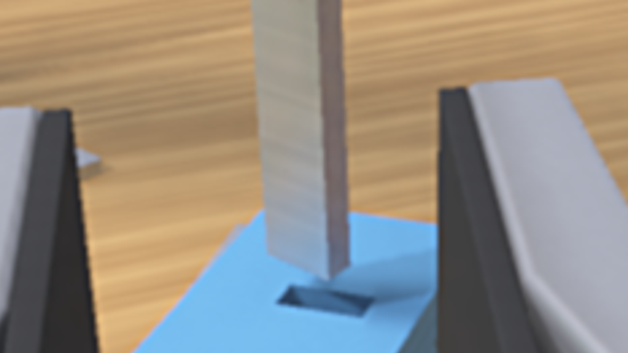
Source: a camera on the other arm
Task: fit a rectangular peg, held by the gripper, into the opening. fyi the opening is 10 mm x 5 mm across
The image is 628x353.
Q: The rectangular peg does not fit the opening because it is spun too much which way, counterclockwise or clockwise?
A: clockwise
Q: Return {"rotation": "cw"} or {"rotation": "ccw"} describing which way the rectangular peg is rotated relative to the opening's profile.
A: {"rotation": "cw"}
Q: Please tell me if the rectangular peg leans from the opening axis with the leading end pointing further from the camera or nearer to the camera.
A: Further
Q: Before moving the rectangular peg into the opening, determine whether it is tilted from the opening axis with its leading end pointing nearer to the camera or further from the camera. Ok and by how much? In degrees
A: 5° further
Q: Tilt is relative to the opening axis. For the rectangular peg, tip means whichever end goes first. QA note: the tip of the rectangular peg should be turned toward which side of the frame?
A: Left
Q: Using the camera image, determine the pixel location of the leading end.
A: (308, 261)
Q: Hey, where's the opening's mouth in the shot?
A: (325, 300)
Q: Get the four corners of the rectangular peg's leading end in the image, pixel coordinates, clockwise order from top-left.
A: (266, 255), (289, 241), (351, 267), (328, 282)
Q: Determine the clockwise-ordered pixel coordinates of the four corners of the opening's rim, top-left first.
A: (290, 284), (376, 297), (362, 318), (274, 304)
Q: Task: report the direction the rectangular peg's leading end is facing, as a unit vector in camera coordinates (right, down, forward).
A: [0.05, 0.87, 0.49]
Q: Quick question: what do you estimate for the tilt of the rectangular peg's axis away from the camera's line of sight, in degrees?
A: 59
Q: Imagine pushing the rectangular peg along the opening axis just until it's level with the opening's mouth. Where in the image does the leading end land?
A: (309, 298)
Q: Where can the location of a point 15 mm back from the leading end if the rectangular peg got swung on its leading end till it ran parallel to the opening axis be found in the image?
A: (306, 132)
